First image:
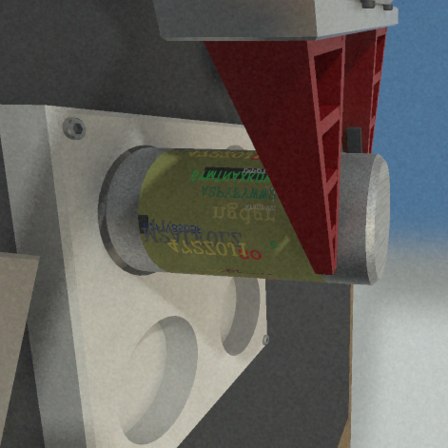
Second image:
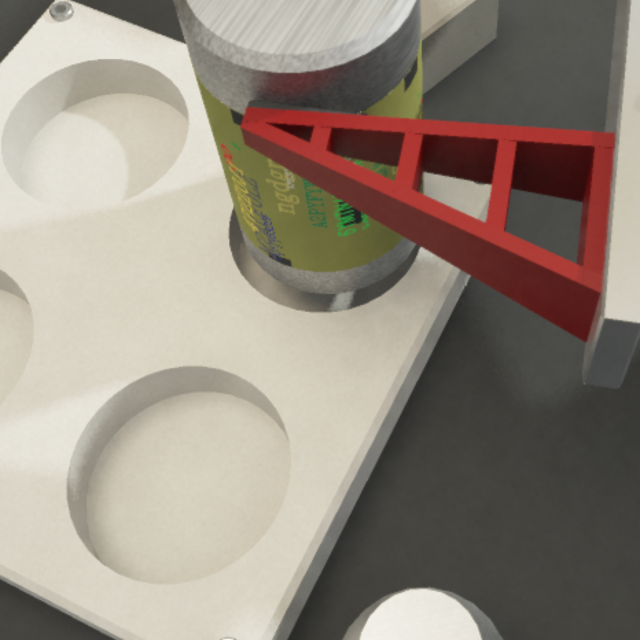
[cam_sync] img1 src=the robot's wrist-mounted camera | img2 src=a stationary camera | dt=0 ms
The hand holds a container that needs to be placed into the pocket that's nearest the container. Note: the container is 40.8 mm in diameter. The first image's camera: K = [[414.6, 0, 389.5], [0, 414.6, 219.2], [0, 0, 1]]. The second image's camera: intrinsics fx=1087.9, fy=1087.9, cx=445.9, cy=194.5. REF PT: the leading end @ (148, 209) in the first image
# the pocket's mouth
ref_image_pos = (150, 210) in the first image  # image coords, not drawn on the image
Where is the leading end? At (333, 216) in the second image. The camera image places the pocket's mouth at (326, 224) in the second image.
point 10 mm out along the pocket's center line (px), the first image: (177, 211)
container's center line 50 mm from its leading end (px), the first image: (293, 215)
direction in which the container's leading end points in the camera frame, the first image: [-0.99, -0.04, 0.11]
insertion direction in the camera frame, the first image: [-0.99, -0.04, 0.11]
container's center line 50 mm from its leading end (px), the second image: (312, 77)
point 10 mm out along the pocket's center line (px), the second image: (322, 201)
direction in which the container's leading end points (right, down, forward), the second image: [-0.01, 0.53, 0.85]
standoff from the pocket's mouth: 1.1 mm
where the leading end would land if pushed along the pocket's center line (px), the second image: (333, 219)
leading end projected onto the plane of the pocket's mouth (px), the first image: (145, 209)

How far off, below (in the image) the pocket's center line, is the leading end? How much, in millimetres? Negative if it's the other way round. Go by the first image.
-0.4

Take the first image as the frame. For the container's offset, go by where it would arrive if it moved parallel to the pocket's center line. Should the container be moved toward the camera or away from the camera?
away from the camera

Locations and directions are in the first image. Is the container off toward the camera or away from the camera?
toward the camera
